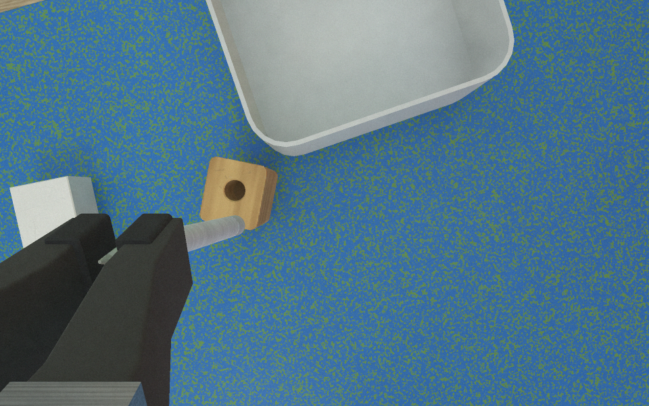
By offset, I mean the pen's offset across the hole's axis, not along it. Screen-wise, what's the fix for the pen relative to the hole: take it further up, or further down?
Take it further up on the screen.
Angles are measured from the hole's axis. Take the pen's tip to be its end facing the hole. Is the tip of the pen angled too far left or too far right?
Too far right
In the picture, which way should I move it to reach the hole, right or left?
left
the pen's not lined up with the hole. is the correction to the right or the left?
to the left
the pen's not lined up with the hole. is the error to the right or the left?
to the right
